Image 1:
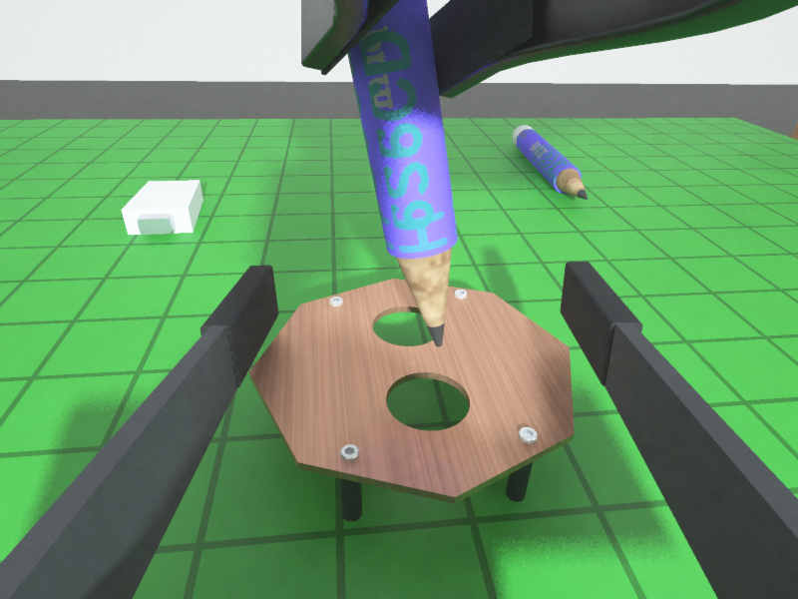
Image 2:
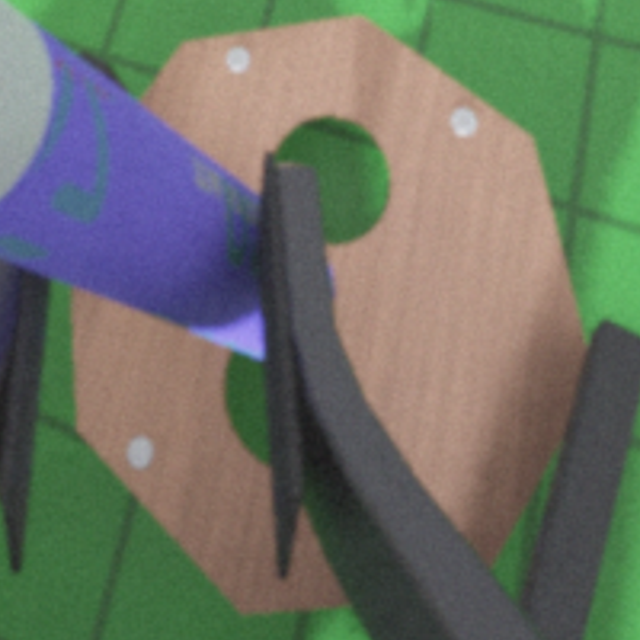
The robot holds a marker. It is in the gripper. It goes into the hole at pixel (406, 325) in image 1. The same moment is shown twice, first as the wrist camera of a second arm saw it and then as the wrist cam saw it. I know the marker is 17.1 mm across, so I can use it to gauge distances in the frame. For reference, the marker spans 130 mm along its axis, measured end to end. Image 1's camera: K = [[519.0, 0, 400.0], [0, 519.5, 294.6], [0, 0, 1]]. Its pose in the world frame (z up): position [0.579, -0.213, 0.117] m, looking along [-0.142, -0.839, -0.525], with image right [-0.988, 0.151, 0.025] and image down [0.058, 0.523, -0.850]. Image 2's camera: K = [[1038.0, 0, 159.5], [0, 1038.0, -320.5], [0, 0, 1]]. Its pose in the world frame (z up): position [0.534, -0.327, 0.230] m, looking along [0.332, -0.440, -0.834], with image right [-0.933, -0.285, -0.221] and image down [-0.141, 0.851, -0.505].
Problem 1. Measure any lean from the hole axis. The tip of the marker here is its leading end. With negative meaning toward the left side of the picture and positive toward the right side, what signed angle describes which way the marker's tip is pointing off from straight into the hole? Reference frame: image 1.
+11°
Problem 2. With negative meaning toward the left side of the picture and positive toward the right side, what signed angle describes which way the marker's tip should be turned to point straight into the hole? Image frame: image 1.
-11°
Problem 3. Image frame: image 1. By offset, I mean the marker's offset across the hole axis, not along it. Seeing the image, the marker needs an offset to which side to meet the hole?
The left
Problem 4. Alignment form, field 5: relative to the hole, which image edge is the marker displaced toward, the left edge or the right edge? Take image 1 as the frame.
Right edge
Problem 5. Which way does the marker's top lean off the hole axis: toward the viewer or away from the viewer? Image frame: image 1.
away
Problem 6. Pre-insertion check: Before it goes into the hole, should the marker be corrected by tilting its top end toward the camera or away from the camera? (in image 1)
Its top end should be tilted 2° toward the camera.
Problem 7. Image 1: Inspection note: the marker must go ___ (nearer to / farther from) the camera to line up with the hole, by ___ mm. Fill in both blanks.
Farther from, 19.1 mm
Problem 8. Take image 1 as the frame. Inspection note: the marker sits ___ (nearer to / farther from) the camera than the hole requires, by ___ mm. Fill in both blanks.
Nearer to, 19.1 mm
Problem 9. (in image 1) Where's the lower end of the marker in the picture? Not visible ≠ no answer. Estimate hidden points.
[438, 345]
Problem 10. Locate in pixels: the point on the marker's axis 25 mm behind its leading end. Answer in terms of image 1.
[425, 261]
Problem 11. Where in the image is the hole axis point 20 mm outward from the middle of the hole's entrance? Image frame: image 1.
[409, 267]
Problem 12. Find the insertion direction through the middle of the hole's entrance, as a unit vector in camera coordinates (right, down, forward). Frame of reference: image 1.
[-0.03, 0.85, 0.53]
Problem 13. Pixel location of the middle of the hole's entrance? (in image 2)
[329, 177]
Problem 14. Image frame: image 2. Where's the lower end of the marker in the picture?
[329, 319]
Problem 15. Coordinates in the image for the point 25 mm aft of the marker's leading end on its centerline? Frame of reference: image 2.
[285, 294]
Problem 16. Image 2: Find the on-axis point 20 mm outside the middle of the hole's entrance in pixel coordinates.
[319, 164]
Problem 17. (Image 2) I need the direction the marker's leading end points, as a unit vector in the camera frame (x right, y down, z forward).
[0.37, 0.59, 0.72]
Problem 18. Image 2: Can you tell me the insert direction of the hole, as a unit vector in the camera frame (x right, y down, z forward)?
[0.22, 0.51, 0.83]
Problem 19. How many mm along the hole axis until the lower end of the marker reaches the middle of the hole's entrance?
7.6 mm
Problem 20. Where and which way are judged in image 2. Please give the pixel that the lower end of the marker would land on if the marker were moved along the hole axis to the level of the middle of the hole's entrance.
[333, 318]
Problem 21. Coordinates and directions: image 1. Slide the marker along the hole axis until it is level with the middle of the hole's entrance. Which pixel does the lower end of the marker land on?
[437, 367]
